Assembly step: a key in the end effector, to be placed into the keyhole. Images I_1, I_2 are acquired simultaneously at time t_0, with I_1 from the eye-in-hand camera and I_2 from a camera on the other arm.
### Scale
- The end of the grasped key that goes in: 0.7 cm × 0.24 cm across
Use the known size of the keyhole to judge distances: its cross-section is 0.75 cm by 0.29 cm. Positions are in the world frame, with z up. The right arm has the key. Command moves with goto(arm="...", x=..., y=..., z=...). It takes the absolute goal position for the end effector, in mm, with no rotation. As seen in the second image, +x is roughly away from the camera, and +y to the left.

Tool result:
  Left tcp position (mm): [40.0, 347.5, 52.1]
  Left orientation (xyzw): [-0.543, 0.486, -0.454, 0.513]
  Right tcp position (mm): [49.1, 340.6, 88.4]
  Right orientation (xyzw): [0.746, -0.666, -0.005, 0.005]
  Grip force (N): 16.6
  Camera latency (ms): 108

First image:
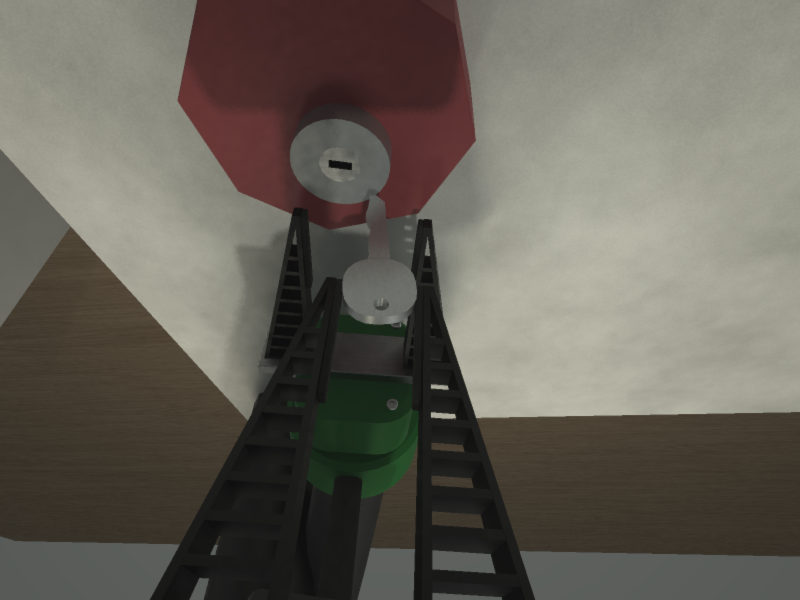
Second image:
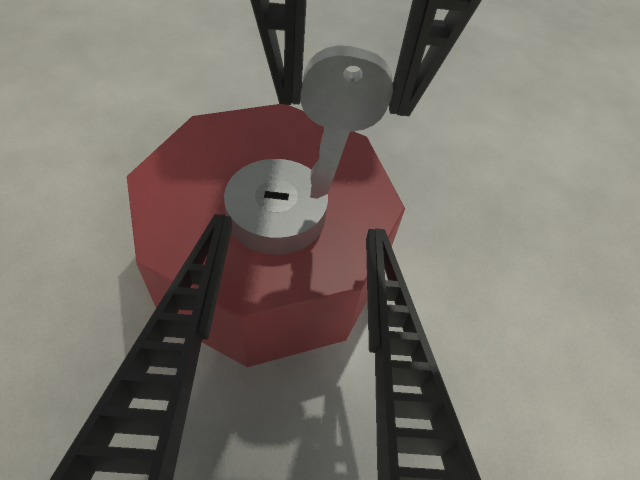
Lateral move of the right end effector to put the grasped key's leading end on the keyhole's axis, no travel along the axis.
goto(arm="right", x=53.2, y=352.4, z=88.4)
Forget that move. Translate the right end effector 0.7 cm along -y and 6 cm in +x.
goto(arm="right", x=109.1, y=333.6, z=88.4)
